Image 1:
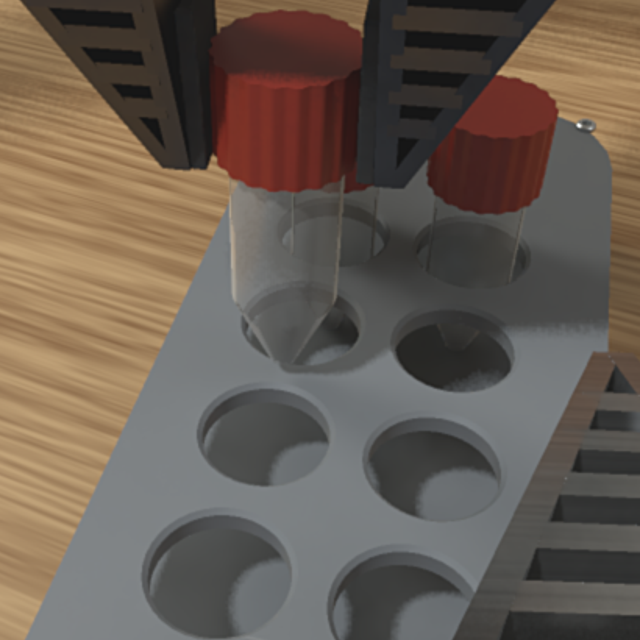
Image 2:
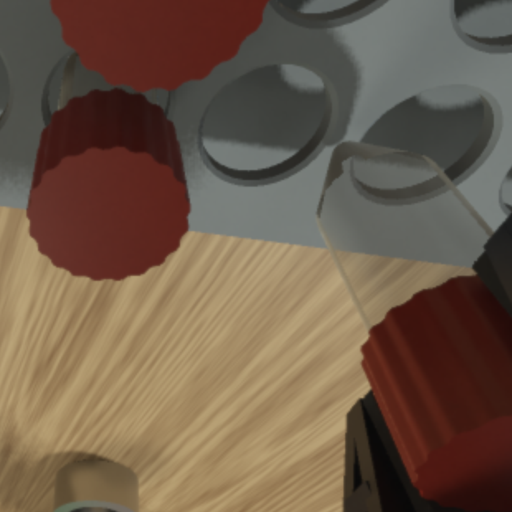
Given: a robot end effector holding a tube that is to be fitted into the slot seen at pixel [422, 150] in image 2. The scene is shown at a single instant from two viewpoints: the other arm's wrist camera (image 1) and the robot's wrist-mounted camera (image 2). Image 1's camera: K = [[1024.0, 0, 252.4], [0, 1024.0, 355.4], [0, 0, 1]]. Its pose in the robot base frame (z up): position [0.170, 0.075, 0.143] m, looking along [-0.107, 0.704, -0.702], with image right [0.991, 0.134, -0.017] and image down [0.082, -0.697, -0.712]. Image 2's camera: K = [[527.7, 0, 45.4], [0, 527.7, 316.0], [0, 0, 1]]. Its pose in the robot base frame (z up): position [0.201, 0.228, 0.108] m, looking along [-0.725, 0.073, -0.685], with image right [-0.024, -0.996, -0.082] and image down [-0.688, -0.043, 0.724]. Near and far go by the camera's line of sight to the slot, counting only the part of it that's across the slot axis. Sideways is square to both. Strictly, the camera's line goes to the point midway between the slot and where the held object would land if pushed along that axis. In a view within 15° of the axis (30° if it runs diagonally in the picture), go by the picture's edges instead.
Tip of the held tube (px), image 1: (283, 356)
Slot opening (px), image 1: (266, 431)
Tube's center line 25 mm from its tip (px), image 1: (285, 230)
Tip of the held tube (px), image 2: (345, 152)
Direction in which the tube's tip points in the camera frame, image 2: [0.07, -0.72, 0.69]
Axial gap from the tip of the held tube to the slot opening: 3.0 mm
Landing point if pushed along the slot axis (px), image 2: (339, 142)
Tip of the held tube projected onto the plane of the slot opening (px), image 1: (283, 370)

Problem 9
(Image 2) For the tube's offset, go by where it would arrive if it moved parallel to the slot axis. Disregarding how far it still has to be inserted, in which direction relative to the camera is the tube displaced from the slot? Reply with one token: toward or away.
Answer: toward

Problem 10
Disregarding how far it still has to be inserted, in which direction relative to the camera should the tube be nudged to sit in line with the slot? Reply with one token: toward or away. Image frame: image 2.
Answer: away

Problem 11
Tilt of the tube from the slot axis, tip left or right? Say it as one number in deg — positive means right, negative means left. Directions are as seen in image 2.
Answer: -1

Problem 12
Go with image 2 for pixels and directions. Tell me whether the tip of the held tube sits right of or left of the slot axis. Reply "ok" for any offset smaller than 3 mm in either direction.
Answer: Left

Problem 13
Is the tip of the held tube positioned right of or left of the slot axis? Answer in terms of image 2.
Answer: Left

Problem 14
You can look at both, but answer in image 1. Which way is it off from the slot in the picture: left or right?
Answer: Right

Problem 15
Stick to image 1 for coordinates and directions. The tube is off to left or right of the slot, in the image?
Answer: Right
